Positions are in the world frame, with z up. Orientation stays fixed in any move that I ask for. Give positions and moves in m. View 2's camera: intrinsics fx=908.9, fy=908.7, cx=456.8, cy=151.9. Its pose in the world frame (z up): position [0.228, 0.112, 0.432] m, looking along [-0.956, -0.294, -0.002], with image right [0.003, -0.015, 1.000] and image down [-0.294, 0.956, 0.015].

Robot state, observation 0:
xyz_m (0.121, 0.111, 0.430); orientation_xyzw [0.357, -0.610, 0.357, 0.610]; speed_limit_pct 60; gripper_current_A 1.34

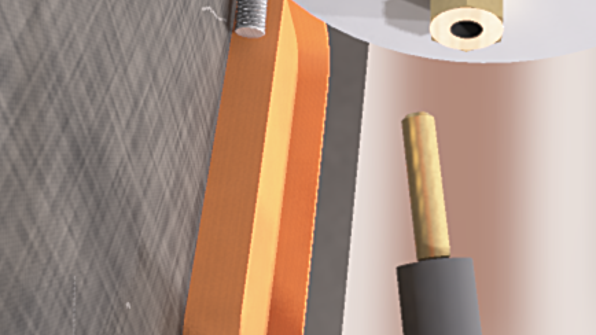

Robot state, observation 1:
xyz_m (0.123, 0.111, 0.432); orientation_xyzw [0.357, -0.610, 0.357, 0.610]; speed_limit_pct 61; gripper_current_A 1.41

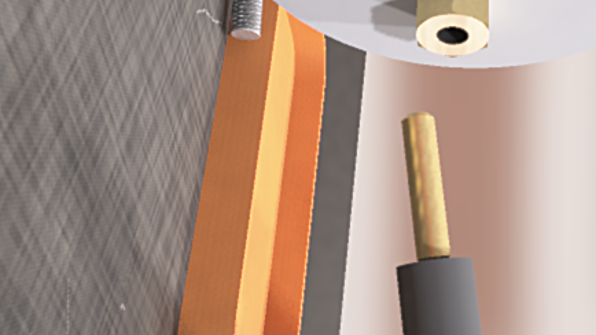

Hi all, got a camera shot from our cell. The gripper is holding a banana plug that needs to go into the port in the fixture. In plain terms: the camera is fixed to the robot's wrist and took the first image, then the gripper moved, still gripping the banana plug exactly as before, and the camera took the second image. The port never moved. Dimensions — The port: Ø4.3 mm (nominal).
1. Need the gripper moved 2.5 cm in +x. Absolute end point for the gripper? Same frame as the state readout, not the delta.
(0.148, 0.111, 0.432)
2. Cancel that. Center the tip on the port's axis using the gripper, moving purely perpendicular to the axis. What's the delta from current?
(0.000, 0.000, 0.004)
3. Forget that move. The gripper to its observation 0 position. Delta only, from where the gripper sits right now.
(-0.002, 0.000, -0.002)
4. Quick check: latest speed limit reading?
61%
